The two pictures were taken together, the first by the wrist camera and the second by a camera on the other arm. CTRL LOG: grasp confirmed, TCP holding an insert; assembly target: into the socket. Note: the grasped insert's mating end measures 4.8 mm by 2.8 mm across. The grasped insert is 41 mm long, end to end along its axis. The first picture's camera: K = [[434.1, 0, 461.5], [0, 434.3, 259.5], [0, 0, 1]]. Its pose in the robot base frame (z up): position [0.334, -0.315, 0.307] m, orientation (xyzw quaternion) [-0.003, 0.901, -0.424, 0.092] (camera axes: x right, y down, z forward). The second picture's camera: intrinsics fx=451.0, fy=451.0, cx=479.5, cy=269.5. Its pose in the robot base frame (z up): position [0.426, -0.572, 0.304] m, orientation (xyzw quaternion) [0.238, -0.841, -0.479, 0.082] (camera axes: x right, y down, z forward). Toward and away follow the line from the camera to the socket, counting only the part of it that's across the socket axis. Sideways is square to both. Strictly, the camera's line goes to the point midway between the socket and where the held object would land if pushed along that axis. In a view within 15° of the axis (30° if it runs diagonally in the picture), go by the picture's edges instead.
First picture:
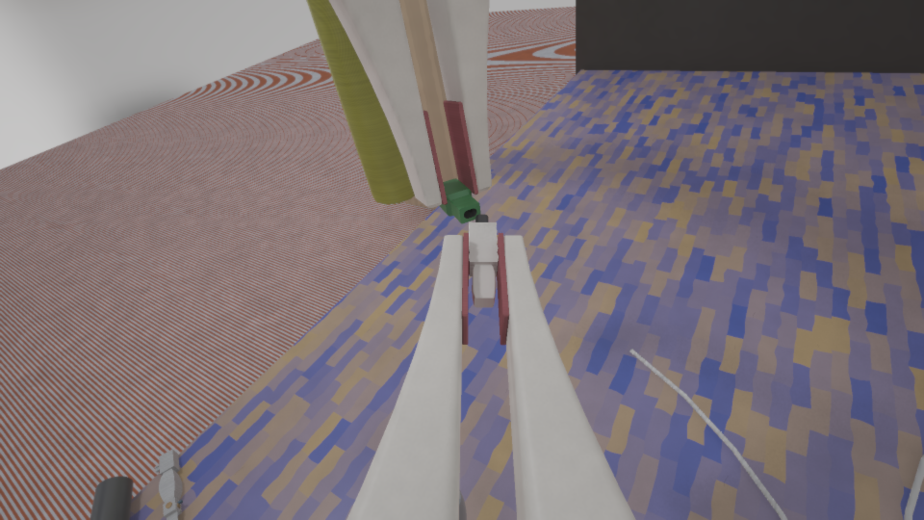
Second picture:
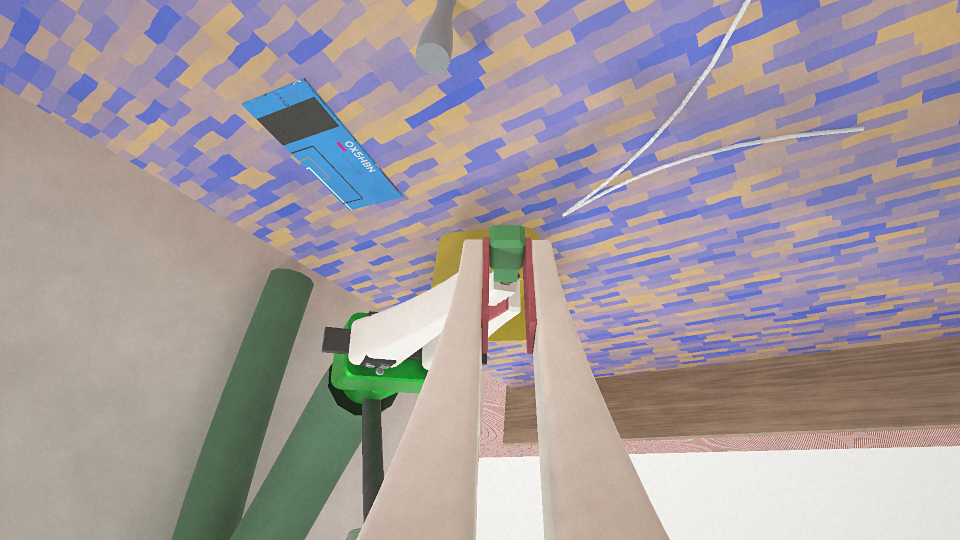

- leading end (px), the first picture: x=482, y=217
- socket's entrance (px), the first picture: x=470, y=213
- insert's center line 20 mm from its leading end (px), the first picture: x=482, y=254
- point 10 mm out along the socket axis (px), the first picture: x=482, y=225
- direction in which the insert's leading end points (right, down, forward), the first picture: [0.02, -0.72, 0.70]
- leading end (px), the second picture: x=514, y=274
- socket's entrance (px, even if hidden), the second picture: x=505, y=274
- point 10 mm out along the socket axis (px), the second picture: x=504, y=288
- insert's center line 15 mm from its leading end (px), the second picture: x=496, y=287
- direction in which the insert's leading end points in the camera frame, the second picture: [0.42, -0.35, -0.84]
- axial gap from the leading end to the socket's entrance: 2.5 mm
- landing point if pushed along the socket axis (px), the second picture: x=514, y=271
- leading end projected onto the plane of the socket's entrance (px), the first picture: x=479, y=214
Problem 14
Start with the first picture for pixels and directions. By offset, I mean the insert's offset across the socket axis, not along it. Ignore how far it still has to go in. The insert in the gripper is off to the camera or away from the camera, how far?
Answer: Away from the camera, 3.2 mm.
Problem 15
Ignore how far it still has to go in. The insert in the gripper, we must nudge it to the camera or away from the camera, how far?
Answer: To the camera, 3.2 mm.
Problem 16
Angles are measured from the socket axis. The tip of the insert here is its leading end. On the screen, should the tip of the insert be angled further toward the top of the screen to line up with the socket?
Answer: No
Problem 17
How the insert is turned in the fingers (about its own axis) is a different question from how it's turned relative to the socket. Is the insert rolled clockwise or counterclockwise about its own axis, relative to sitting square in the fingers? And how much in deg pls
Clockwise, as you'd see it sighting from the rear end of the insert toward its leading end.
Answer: 0°
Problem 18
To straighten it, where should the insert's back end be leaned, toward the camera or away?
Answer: It should be leaned away from the camera.
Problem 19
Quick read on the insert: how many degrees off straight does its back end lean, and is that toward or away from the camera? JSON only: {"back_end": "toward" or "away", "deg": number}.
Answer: {"back_end": "toward", "deg": 7}
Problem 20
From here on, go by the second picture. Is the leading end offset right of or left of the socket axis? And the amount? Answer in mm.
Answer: 3.3 mm right
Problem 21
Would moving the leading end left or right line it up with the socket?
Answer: left
